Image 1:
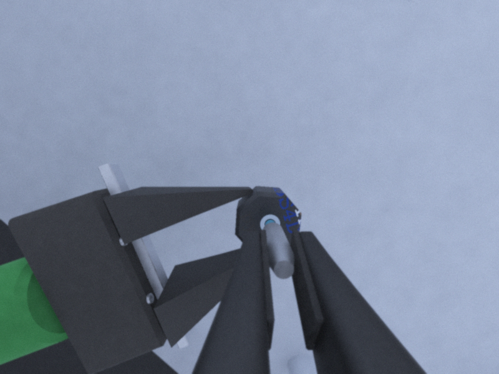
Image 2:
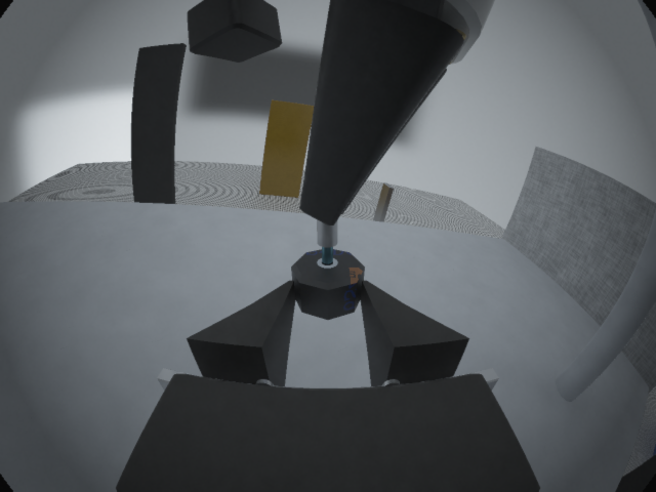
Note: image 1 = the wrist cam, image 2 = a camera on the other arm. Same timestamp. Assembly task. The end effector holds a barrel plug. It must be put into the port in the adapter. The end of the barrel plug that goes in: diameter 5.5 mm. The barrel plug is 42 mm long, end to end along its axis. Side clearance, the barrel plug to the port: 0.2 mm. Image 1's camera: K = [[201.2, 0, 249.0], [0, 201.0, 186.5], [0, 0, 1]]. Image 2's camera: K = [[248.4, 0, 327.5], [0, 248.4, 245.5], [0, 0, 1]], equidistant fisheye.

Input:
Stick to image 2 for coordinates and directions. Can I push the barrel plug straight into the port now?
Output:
Yes. It's lined up and straight, so slide it straight in.
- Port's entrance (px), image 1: [270, 224]
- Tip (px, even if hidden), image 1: [270, 224]
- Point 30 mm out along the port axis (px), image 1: [278, 251]
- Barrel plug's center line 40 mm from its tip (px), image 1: [282, 266]
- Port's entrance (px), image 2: [327, 262]
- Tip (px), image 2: [327, 262]
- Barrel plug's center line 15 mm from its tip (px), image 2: [327, 235]
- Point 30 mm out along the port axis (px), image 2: [327, 205]
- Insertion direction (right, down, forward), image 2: [0.00, 0.88, 0.47]
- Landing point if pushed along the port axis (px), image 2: [327, 262]
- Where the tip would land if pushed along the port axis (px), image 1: [270, 224]
